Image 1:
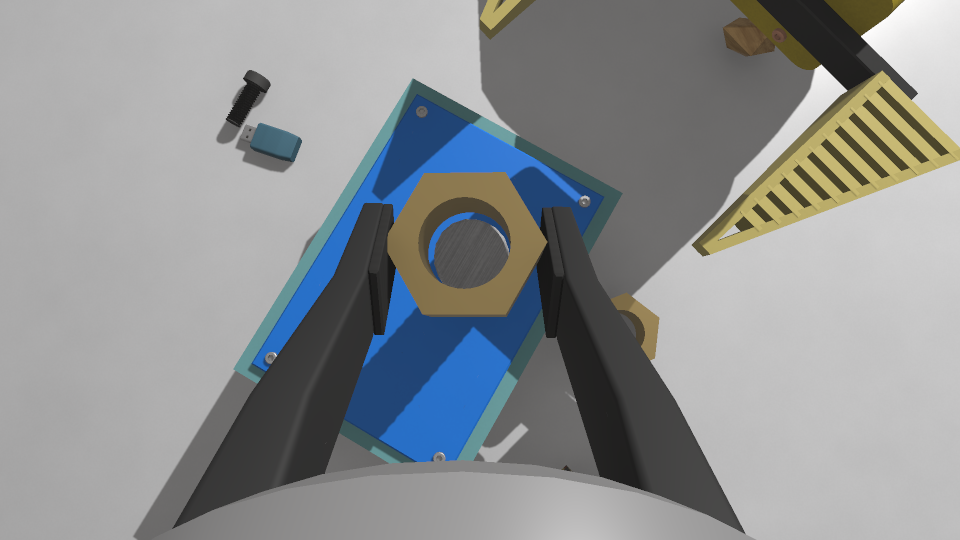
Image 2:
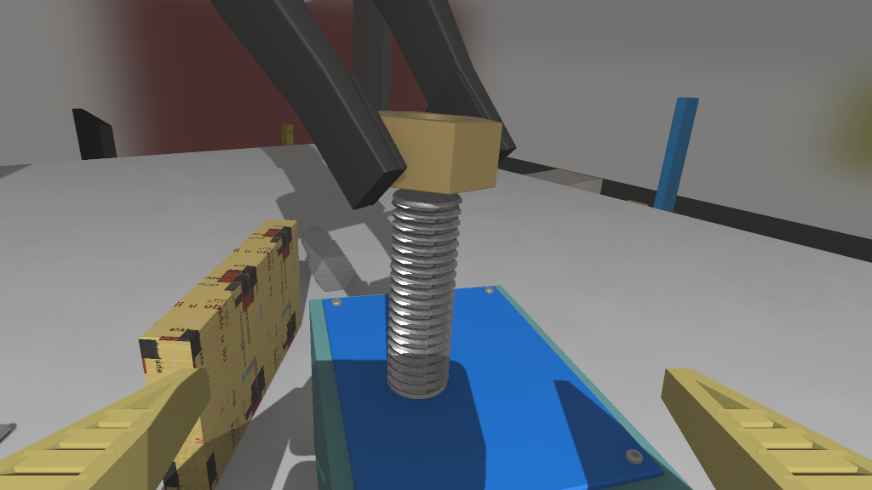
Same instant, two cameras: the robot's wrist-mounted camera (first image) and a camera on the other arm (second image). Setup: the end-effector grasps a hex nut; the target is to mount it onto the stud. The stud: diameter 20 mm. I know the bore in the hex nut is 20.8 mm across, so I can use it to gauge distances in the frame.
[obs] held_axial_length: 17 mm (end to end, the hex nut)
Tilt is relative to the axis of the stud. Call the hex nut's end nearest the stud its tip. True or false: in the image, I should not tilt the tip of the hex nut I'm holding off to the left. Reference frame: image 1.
False
